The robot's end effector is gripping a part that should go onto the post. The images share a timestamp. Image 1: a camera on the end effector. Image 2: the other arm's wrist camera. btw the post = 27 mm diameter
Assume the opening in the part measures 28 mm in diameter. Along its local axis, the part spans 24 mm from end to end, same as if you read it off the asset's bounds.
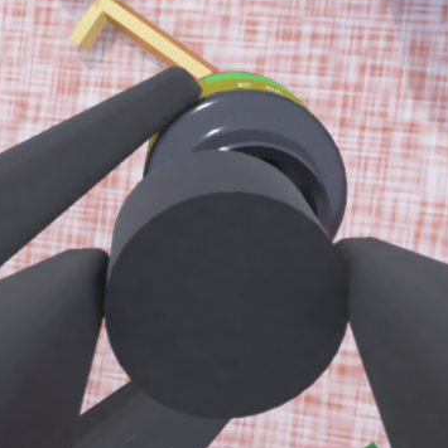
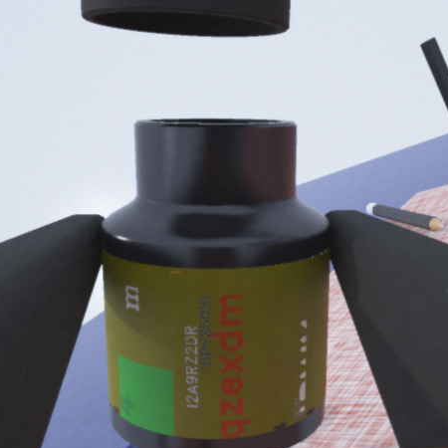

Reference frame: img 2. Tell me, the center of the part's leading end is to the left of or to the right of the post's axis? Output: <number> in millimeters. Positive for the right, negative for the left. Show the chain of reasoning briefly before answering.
Leading end at (187, 25), post at (216, 120)
Gap along the axis ≈ 14.4 mm
Pushed straight on, it lands at (188, 121)
Its miss has a component of 27.3 px to the left
Scale that way ≈ 6.21 px/mm
Offset = 27.3 / 6.21 = 4.4 mm
=> -4.4
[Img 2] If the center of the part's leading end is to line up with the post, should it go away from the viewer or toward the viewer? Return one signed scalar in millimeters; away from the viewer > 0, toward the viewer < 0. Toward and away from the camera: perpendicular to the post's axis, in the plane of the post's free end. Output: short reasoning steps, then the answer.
Img 2: leading end at (187, 25), post at (216, 120)
Img 1: leading end at (214, 250), post at (253, 221)
Let g be the gap along the axis, d the offset away from img 2's camera, and s the offset to the right in img 2
s ≈ -4.4 mm
In img 2 it looks 14.2 mm out along the axis: 1.0 g + 0.04 d = 14.2
In img 1 it looks -6.9 mm across the axis (right is positive): 0.91 d + 0.42 s = -6.9
Solving: g = 14.4 mm, d = -5.6 mm
=> +5.6
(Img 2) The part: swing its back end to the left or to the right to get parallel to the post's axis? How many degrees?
Left, 2°
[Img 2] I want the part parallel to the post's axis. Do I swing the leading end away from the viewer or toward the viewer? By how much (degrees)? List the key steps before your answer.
If it were straight, the part would be seen about 96° from end-on
It's seen about 97° from end-on
Its back end leans 97 - 96 = 1° away from the viewer, so its leading end points toward the viewer
=> Away, 1°
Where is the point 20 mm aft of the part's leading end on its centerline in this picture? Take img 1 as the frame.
(226, 300)
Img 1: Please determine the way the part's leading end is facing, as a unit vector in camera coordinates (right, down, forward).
[-0.12, -0.36, 0.93]
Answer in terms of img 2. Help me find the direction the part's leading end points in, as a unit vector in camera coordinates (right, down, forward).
[-0.04, 0.98, 0.21]
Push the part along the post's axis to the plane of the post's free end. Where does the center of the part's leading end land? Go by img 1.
(211, 223)
